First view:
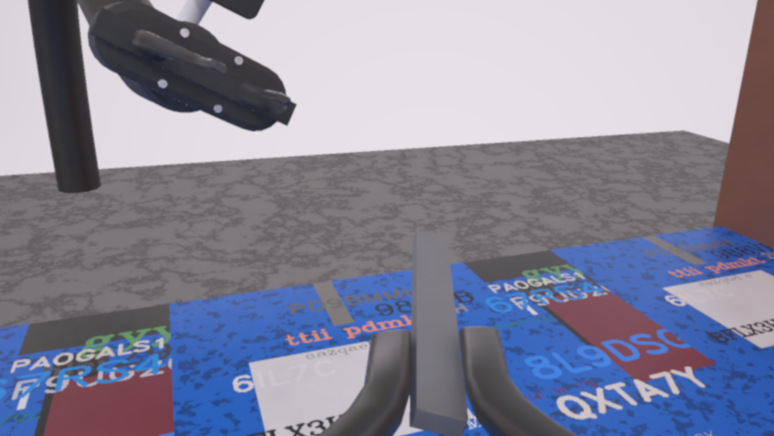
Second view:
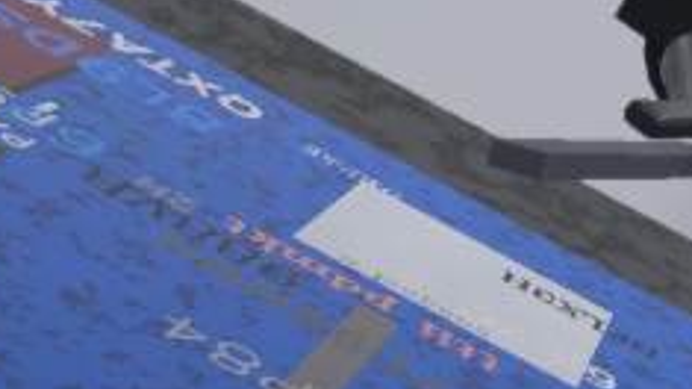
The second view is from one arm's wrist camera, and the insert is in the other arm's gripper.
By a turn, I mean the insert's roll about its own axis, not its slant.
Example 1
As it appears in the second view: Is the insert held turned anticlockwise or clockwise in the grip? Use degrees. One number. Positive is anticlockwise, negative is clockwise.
20

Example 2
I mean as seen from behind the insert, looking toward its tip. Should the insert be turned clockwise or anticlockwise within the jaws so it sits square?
Anticlockwise

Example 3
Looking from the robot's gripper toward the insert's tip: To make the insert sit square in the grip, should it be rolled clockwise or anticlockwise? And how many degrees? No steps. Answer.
20° anticlockwise
